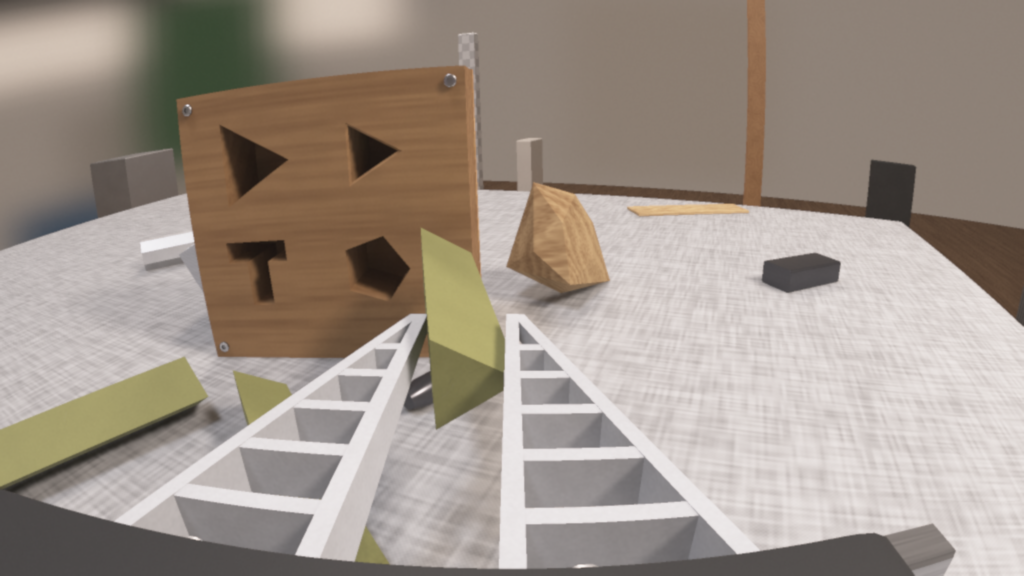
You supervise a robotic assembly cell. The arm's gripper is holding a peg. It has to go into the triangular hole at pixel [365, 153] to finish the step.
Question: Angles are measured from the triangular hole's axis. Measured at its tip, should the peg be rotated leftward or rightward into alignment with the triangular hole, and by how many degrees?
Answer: Rightward, 10°
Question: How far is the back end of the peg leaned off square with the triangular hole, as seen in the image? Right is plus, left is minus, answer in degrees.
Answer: 10°
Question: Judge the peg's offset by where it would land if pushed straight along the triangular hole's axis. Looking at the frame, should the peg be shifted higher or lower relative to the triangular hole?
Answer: Higher
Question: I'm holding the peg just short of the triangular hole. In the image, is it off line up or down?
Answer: down
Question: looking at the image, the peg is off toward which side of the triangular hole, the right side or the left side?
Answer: the right side
